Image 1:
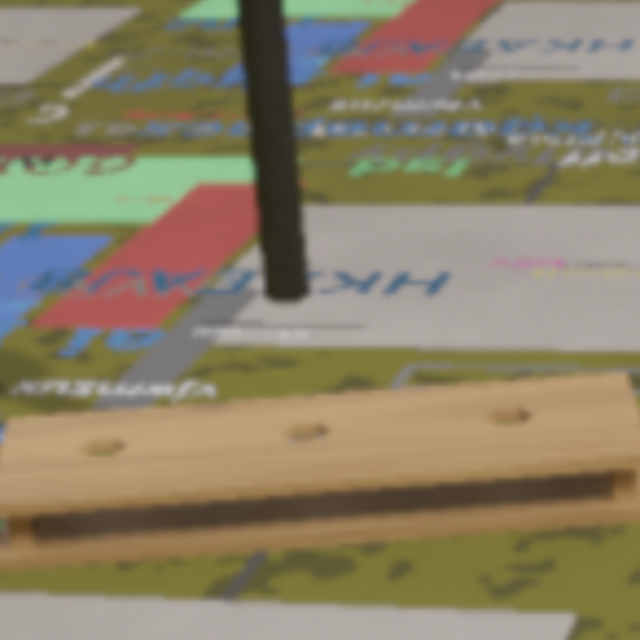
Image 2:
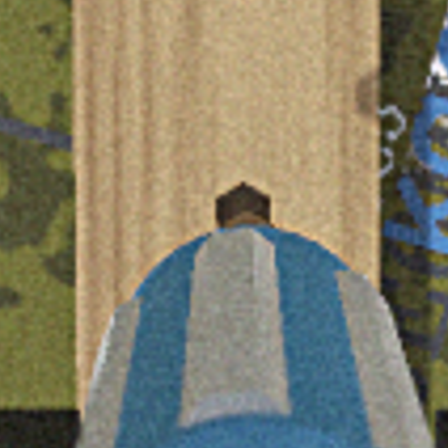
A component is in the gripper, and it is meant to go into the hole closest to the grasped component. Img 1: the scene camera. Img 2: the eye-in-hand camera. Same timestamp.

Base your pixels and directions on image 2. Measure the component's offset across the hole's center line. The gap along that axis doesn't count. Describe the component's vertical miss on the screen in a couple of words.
Too far up
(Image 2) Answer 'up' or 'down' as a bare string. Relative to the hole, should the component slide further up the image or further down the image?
down
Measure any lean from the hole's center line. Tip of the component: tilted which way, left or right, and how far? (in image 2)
2° to the right
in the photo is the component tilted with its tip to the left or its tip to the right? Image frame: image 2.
right
